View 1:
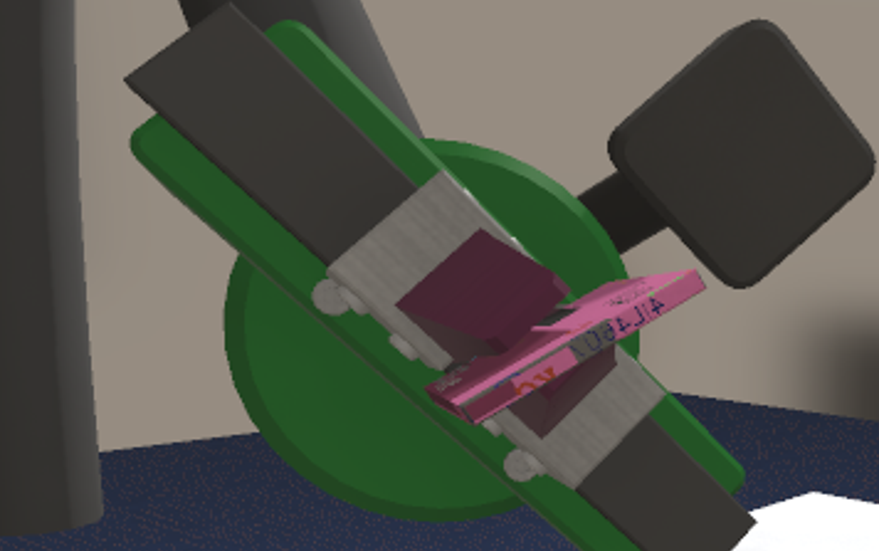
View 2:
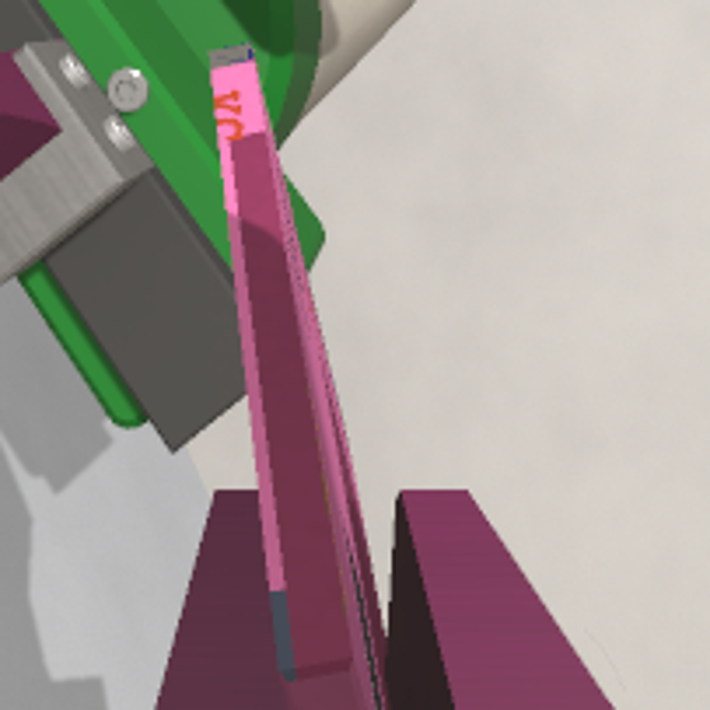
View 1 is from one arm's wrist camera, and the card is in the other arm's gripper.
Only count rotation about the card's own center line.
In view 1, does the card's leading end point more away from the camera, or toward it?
Toward
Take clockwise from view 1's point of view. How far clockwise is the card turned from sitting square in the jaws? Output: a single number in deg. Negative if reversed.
+14
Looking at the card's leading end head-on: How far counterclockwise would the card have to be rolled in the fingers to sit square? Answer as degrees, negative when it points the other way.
+14
